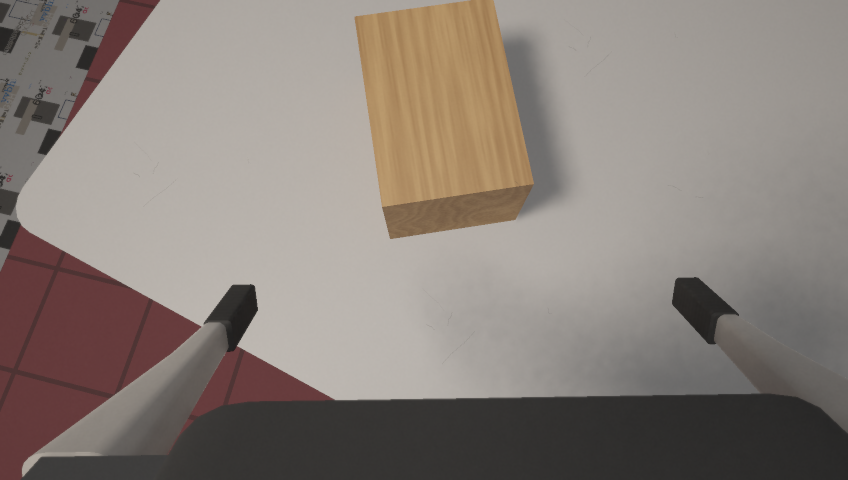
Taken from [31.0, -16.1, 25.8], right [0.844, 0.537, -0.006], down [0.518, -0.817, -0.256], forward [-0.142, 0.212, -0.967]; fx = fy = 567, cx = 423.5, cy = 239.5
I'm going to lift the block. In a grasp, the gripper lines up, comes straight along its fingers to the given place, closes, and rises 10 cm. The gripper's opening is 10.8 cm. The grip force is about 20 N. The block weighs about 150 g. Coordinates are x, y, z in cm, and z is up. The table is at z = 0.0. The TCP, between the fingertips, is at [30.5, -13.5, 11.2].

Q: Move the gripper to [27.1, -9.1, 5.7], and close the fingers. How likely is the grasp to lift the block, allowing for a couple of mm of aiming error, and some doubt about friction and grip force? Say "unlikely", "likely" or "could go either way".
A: unlikely
